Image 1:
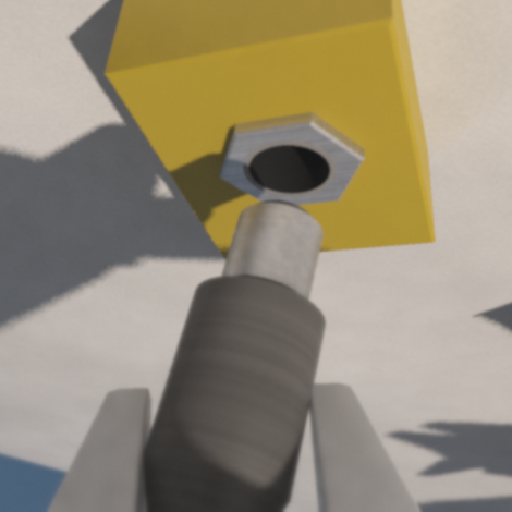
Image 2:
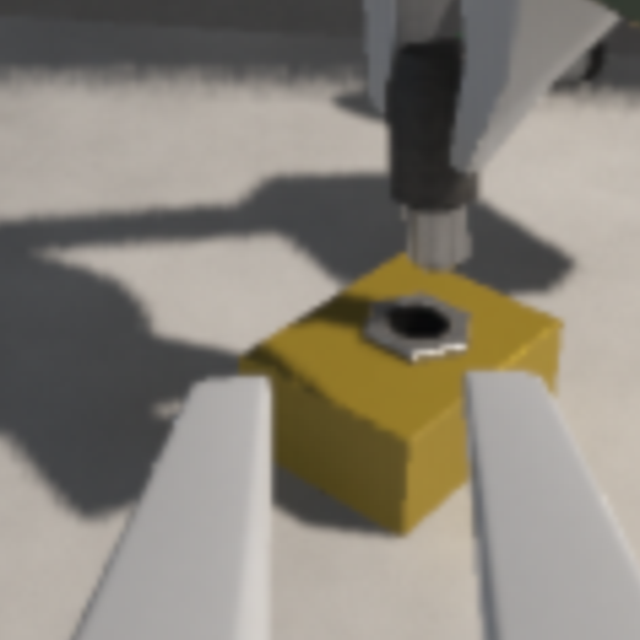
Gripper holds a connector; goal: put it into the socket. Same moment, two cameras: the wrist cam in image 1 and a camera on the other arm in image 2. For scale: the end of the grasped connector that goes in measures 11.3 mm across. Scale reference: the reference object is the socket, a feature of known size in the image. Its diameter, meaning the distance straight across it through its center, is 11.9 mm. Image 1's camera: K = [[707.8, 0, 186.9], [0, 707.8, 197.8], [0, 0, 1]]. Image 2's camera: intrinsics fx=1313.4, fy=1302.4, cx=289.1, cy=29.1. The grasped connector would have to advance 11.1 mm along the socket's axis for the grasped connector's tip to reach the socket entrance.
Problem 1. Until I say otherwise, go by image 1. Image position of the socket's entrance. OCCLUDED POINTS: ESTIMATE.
[289, 170]

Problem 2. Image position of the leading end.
[283, 217]

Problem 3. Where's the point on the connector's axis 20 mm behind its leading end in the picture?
[247, 355]

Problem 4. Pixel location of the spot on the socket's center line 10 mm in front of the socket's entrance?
[286, 227]

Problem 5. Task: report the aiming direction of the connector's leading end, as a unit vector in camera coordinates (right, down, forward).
[0.28, -0.80, 0.52]

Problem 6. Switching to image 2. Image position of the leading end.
[438, 263]

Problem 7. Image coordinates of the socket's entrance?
[418, 322]

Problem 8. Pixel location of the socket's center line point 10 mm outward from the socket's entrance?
[421, 275]

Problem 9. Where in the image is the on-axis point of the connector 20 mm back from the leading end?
[433, 161]

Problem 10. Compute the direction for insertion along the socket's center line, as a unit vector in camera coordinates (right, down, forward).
[-0.03, 0.94, 0.35]

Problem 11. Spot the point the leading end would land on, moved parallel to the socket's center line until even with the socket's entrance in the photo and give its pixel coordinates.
[434, 314]

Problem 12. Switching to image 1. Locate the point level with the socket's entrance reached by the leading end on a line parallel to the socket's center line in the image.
[286, 152]

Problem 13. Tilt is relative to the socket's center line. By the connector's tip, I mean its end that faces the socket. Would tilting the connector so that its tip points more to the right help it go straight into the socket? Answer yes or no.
no

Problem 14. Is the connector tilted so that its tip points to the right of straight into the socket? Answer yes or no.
yes

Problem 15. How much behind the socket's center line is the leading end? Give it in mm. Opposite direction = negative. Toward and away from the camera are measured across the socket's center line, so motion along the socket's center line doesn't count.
-4.2

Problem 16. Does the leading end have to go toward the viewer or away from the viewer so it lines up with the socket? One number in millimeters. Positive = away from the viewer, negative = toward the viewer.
4.2

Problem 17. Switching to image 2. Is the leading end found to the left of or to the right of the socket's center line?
right

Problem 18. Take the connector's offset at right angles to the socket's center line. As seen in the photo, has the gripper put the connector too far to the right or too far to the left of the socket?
It has put it too far to the right.
